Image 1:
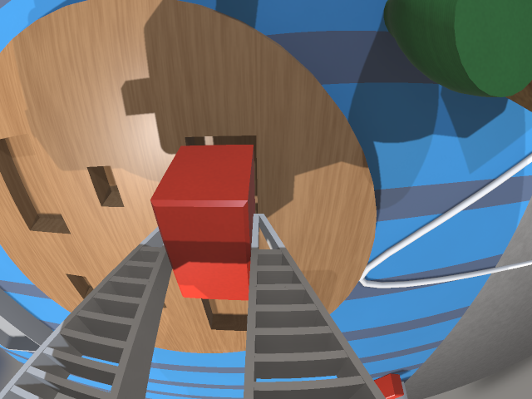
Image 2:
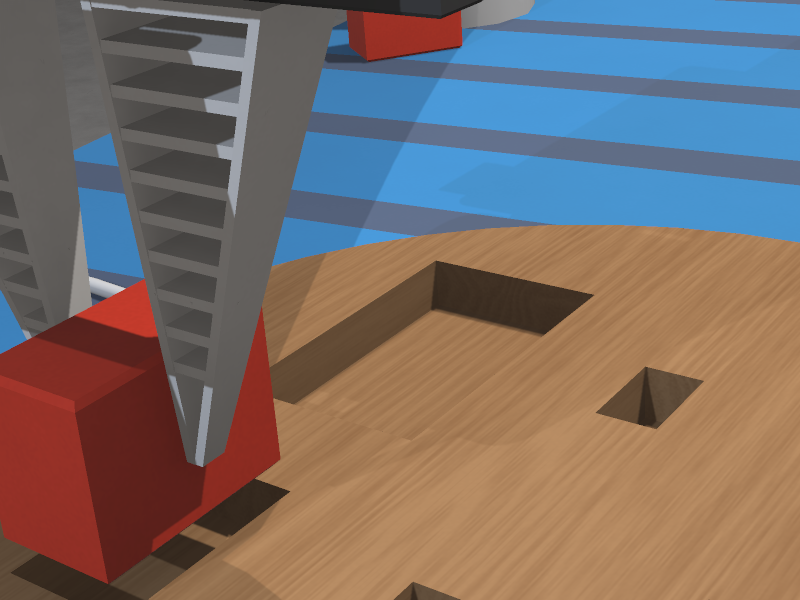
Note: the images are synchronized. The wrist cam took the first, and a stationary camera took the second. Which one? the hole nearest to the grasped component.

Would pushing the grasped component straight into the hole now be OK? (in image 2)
Yes. It's lined up and straight, so push it straight in.
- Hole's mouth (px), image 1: (224, 186)
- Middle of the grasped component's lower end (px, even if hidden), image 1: (222, 194)
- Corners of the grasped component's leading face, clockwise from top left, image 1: (185, 147), (250, 146), (253, 233), (200, 232)
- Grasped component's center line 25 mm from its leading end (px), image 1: (208, 254)
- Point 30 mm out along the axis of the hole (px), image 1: (209, 255)
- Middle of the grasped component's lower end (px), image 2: (148, 502)
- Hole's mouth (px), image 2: (155, 530)
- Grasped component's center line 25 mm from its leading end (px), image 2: (121, 345)
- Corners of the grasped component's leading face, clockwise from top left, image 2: (15, 541), (180, 433), (272, 465), (109, 583)
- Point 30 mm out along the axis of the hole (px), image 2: (122, 344)
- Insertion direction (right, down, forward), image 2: [0.07, 0.90, 0.42]
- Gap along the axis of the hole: 5.1 mm
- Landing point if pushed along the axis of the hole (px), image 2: (153, 532)
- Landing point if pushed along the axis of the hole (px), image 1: (224, 185)
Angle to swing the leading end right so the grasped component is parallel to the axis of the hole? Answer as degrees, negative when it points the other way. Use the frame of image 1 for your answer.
0
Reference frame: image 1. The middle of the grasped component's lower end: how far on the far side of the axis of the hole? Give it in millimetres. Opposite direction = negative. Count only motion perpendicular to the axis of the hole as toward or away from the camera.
-0.4
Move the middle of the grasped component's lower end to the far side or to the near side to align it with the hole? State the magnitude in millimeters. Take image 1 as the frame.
Far side, 0.4 mm
